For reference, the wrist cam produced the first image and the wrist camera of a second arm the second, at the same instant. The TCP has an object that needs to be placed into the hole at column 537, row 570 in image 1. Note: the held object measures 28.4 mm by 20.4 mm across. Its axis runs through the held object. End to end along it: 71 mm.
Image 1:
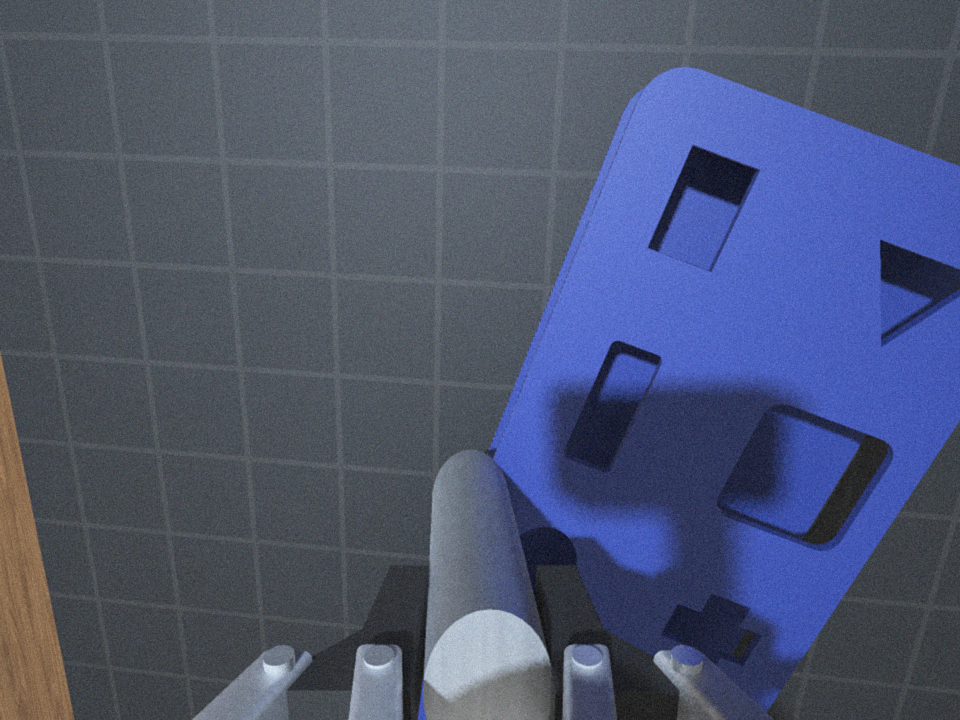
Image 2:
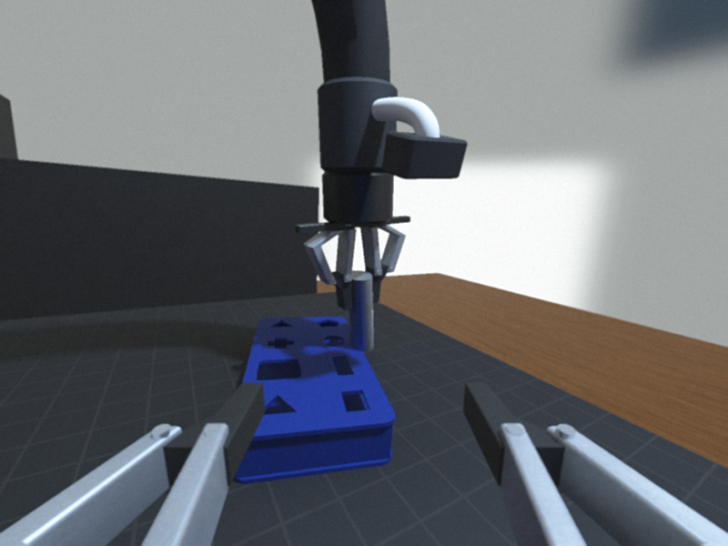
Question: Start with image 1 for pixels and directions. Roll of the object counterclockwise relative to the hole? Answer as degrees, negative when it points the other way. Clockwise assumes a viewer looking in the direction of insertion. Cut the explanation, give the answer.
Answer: 20
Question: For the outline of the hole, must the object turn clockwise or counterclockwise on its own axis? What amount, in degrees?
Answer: 20° clockwise
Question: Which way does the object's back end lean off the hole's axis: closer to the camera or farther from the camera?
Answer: closer
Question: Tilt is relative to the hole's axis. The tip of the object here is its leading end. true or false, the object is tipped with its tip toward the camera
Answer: false
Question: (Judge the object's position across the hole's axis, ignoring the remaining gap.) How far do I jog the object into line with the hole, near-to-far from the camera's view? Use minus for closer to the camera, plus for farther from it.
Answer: +20.4 mm
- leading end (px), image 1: x=470, y=500
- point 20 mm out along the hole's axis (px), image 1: x=535, y=620
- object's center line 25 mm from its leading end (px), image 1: x=474, y=546
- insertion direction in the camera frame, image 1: [0.11, -0.29, 0.95]
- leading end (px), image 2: x=361, y=343
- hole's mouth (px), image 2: x=334, y=340
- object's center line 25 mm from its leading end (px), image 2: x=360, y=320
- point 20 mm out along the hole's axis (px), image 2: x=334, y=321
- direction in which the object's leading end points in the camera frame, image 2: [0.03, 0.94, 0.35]
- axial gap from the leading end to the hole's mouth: 2.4 mm
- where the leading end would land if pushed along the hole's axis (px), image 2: x=361, y=345
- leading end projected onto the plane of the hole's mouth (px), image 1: x=471, y=495
